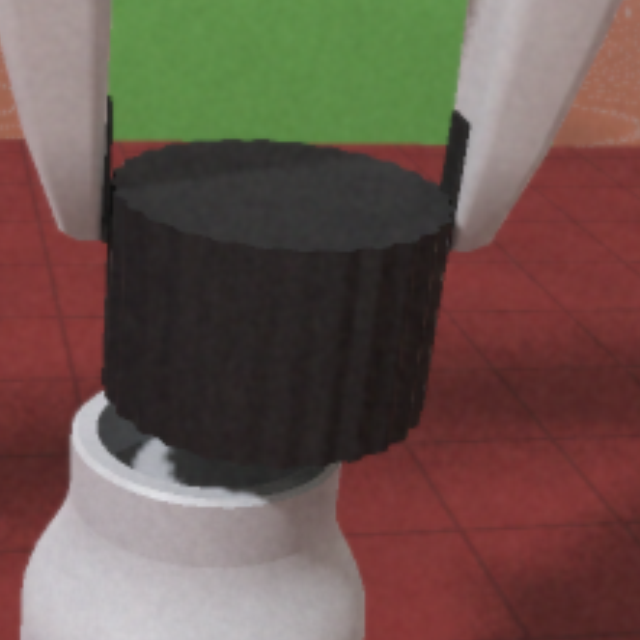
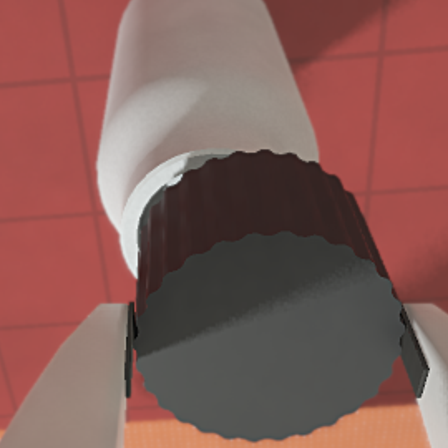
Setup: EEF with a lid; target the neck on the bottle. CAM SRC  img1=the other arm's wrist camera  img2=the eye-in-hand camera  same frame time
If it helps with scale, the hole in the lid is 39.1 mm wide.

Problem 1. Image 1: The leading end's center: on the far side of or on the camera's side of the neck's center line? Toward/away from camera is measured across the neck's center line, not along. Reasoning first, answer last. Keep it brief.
Image 1: leading end at [262, 387], neck at [207, 430]
Image 2: leading end at [251, 255], neck at [213, 237]
Let g be the gap along the axis, d the offset away from image 1's camera, and s the offset to the right in image 1
s ≈ 6.9 mm
In image 1 it looks 6.4 mm out along the axis: 0.88 g + 0.48 d - 0.01 s = 6.4
In image 2 it looks 4.2 mm out along the axis: 0.52 g - 0.82 d + 0.24 s = 4.2
Solving: g = 6.7 mm, d = 1.2 mm
Answer: Far side
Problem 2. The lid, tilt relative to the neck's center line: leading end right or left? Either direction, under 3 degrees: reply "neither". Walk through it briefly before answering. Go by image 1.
Leading end at [262, 387]
20 mm back along its center line: [275, 249]
If it were straight, that would be at [276, 249]
The difference has a component of 0.1 px left
At about 7.74 px/mm, that's 0.1 / 7.74 = 0.0 mm
Its back end leans asin(0.0 / 20) = 0° that way
Answer: neither
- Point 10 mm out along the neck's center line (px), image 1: [213, 364]
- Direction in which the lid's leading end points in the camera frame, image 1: [-0.07, 0.89, 0.44]
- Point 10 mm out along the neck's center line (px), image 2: [216, 265]
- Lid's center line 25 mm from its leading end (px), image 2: [265, 336]
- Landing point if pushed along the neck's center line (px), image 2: [248, 237]
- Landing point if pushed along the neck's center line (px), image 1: [257, 430]
